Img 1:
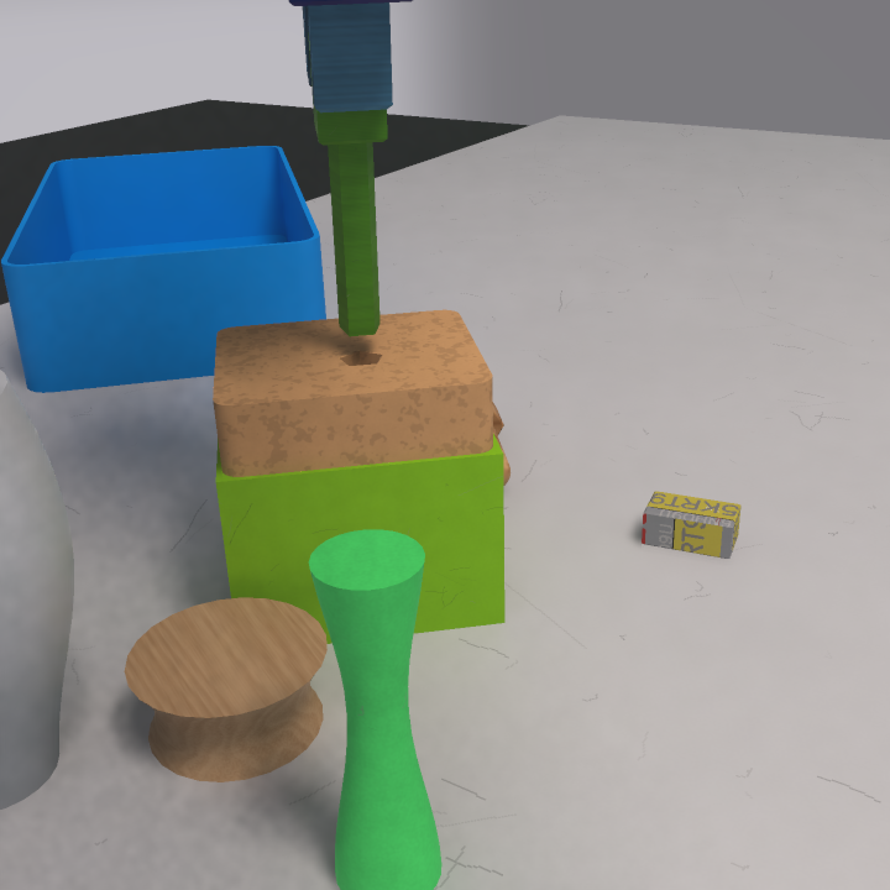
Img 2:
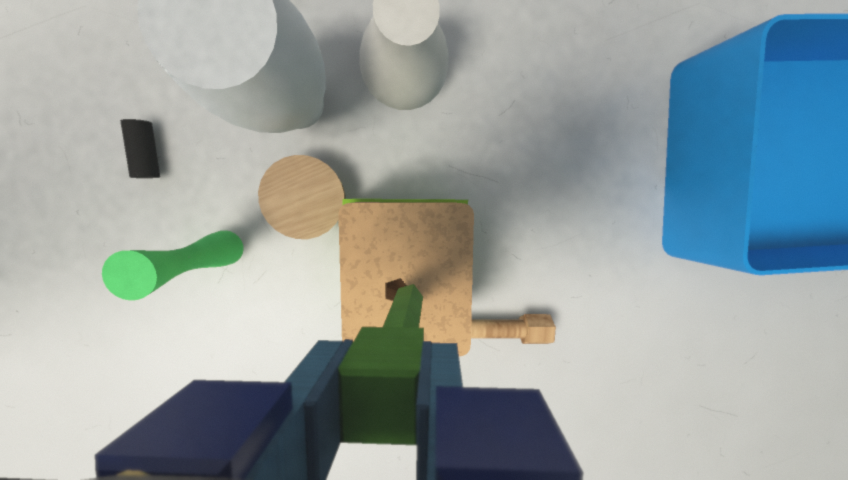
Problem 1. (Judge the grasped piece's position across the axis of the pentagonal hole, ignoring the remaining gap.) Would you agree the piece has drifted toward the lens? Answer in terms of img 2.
No
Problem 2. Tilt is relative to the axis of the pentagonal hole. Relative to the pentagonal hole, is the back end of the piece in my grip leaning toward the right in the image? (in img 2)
No
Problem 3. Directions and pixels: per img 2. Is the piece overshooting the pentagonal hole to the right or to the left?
right
